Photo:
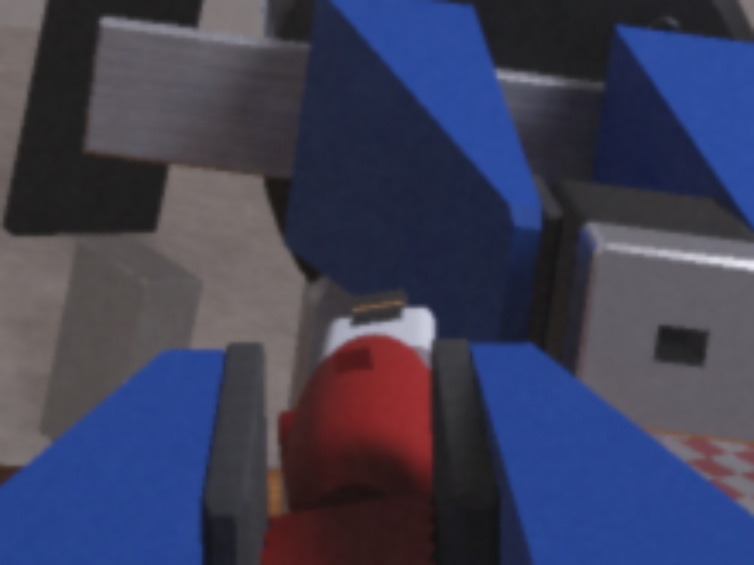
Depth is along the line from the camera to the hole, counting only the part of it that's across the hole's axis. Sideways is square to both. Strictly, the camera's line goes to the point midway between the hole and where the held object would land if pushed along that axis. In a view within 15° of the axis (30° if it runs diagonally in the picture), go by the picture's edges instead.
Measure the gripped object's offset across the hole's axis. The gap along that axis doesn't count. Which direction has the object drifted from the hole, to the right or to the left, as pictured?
It has drifted to the left.
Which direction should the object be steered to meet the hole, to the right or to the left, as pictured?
It should be steered to the right.
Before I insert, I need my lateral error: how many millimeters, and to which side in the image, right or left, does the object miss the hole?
19.1 mm, left
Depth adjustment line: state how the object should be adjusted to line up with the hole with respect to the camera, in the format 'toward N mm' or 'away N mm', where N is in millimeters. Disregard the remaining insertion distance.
away 13.0 mm
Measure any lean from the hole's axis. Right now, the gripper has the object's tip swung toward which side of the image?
Right
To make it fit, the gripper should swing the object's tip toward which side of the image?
Left
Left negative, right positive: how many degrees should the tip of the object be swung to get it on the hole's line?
-2°
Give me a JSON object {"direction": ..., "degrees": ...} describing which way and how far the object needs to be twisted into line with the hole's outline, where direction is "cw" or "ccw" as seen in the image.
{"direction": "cw", "degrees": 17}
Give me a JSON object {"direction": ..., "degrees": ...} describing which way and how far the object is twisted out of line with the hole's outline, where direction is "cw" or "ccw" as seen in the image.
{"direction": "ccw", "degrees": 17}
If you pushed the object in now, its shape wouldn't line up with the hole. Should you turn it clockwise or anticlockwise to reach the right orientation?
Turn it clockwise.
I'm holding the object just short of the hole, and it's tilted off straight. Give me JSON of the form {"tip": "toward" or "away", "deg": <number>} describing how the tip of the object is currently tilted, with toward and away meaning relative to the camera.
{"tip": "away", "deg": 5}
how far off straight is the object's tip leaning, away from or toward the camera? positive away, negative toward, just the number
+5°
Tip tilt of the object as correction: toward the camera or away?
As correction, the tip should be tilted 5° toward the camera.
